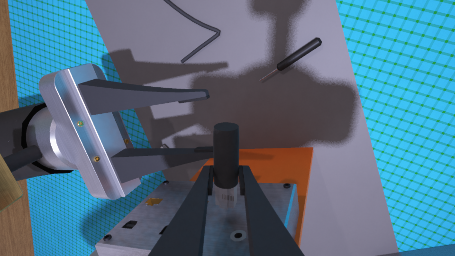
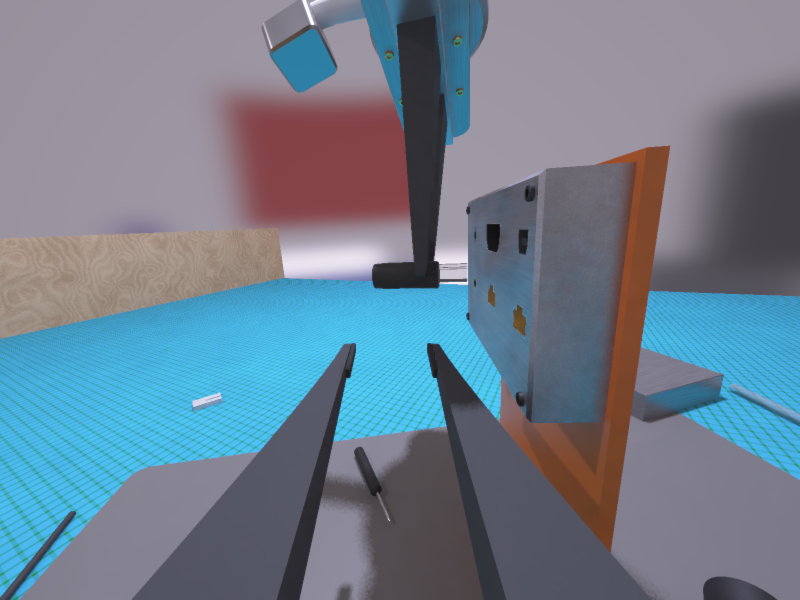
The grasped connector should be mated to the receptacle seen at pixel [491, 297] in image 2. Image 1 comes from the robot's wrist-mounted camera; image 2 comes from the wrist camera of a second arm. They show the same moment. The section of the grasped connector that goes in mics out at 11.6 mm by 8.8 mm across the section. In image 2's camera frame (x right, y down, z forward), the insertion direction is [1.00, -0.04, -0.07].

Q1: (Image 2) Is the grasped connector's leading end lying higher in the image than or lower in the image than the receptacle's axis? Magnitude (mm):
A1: 12.0 mm higher
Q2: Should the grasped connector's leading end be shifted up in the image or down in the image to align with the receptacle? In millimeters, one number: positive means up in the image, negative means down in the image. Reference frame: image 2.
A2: -12.0
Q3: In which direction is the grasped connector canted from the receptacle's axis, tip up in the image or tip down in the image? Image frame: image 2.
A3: down
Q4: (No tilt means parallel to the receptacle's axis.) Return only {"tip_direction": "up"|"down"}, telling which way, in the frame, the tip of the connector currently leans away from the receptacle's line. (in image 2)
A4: {"tip_direction": "down"}
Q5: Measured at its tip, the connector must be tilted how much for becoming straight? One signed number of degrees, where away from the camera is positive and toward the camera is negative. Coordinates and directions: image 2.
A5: +10°
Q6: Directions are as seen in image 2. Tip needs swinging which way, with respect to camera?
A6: Away from the camera.
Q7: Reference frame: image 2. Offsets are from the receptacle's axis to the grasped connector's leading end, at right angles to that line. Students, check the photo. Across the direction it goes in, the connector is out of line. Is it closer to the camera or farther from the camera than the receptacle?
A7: Farther
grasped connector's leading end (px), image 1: [226, 203]
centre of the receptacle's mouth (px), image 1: [198, 203]
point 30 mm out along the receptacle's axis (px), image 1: [189, 163]
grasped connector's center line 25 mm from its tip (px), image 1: [226, 167]
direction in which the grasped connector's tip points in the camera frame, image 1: [0.00, 0.93, 0.36]
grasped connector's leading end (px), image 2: [467, 273]
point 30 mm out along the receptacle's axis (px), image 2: [424, 300]
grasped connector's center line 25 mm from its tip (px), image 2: [420, 275]
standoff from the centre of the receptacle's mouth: 6.5 mm
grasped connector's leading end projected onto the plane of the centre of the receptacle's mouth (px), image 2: [480, 273]
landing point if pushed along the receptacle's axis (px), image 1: [228, 212]
